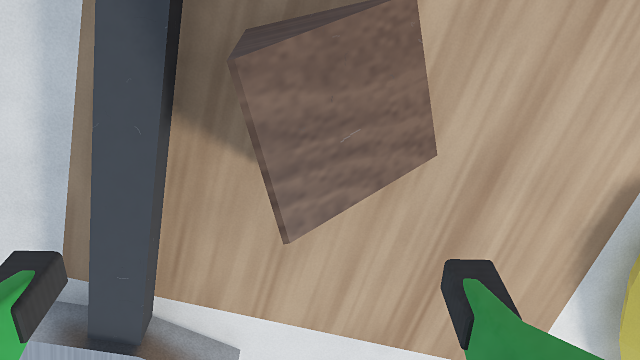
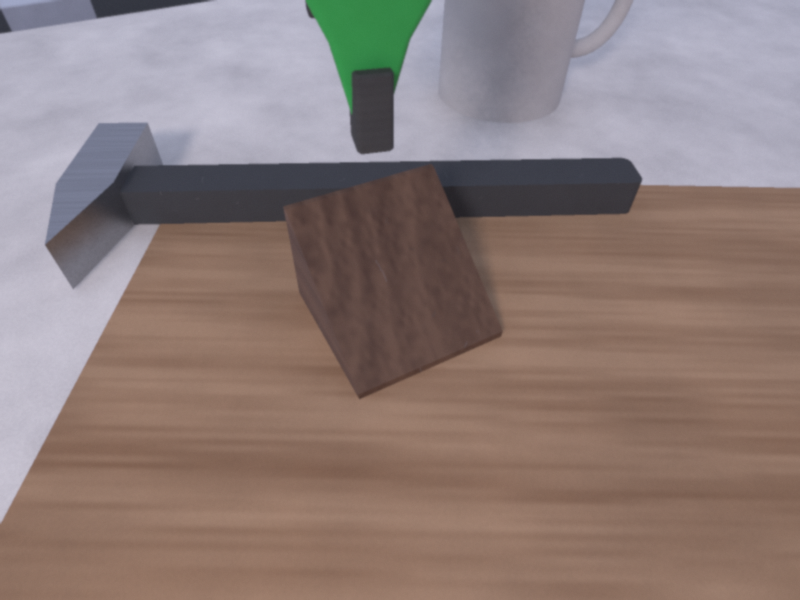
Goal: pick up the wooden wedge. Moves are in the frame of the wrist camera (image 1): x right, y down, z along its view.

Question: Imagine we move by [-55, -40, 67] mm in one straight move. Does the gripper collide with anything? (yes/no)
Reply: yes
